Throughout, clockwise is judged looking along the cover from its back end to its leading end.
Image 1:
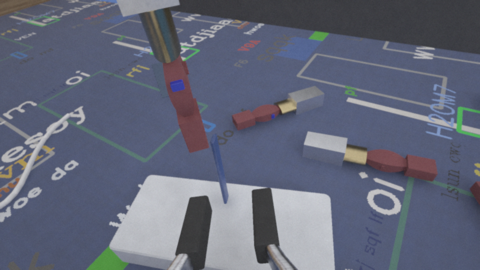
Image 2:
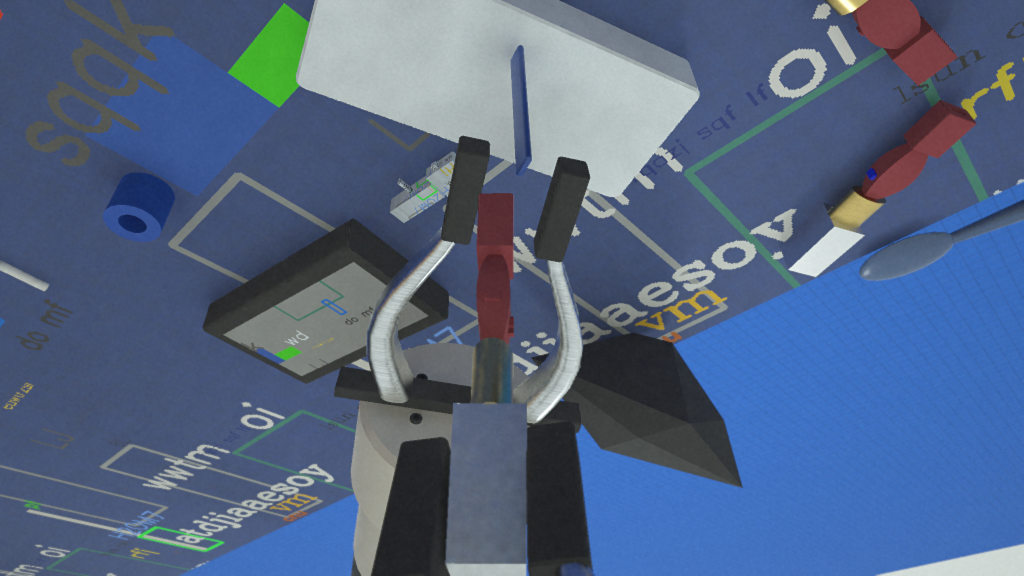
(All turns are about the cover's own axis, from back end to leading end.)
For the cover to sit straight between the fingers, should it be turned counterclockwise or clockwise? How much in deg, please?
Counterclockwise, 8°
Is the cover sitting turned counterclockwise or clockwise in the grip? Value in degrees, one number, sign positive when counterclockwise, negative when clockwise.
-8
